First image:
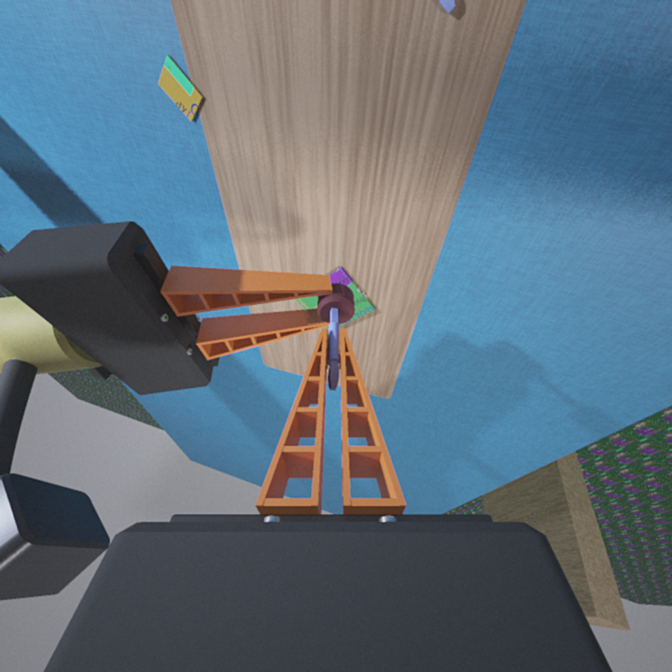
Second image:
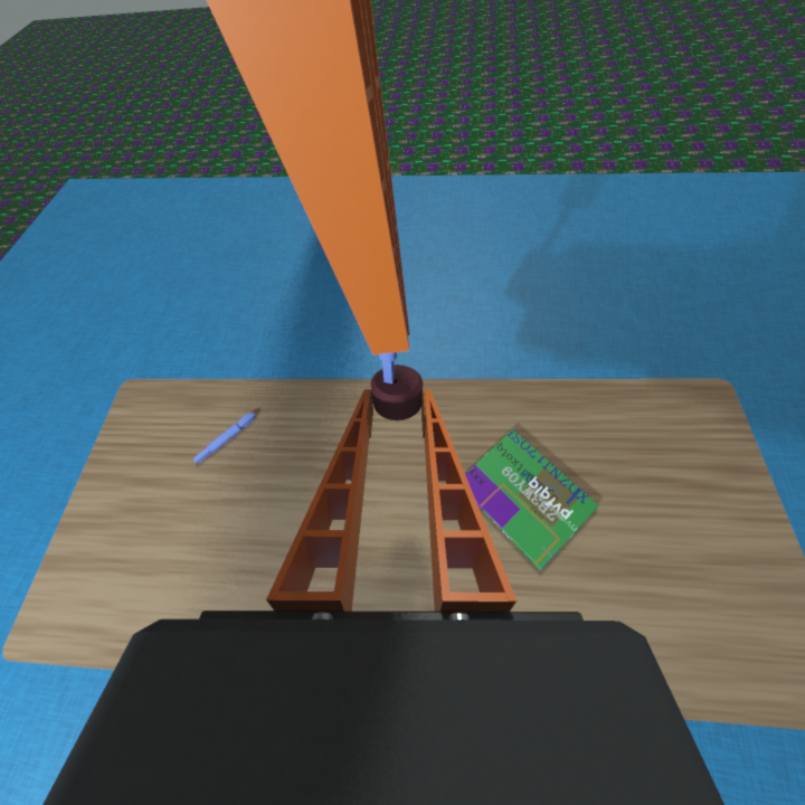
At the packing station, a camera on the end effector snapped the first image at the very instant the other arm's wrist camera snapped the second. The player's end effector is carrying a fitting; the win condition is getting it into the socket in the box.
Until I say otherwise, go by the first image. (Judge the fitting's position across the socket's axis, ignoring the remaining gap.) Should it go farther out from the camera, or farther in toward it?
Farther out from the camera, 1.7 mm.
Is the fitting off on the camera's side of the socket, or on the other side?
the camera's side
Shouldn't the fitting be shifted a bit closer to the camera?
No
